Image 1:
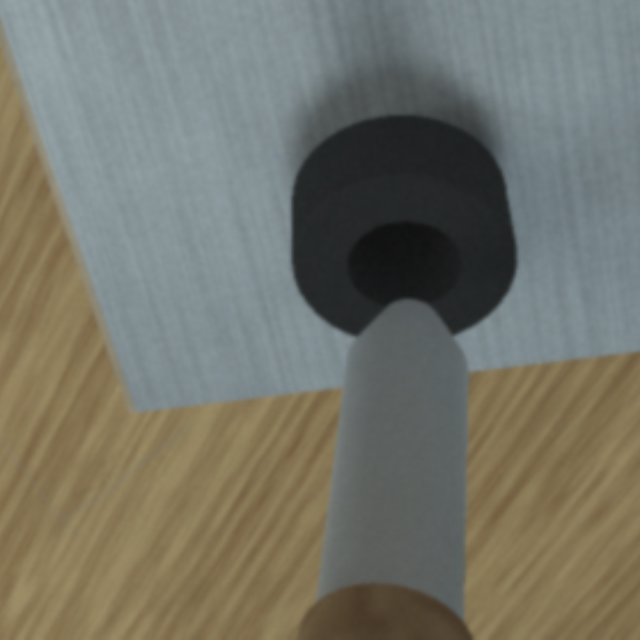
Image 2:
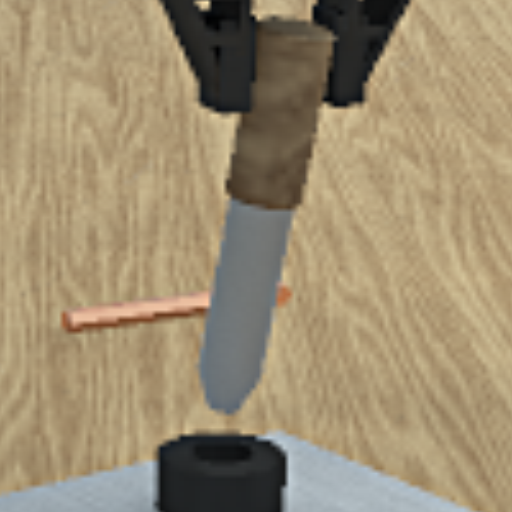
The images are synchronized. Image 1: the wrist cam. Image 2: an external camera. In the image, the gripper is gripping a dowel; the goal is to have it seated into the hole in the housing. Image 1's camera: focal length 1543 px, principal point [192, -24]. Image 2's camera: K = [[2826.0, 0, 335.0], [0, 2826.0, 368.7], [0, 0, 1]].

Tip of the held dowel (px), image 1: [410, 323]
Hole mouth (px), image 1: [404, 265]
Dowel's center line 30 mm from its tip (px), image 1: [393, 562]
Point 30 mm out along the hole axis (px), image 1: [426, 510]
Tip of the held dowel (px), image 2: [222, 407]
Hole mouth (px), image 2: [221, 452]
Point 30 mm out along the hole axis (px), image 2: [226, 284]
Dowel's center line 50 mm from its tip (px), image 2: [276, 129]
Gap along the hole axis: 8.2 mm
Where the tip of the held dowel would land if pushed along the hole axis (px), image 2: [221, 452]
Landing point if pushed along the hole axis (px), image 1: [405, 265]
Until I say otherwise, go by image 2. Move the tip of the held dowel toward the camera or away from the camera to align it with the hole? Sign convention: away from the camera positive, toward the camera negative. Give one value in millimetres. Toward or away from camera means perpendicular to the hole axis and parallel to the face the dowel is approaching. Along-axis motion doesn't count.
0.1
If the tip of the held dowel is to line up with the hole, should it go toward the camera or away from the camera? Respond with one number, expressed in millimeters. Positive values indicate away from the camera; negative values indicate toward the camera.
0.1
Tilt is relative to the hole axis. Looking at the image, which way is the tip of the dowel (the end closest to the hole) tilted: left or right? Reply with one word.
left
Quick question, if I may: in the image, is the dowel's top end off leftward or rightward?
It is off 8.6° rightward.
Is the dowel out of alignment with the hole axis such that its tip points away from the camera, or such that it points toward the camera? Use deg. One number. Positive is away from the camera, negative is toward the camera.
2.5
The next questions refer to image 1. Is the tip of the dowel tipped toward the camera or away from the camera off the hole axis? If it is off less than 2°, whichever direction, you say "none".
Away
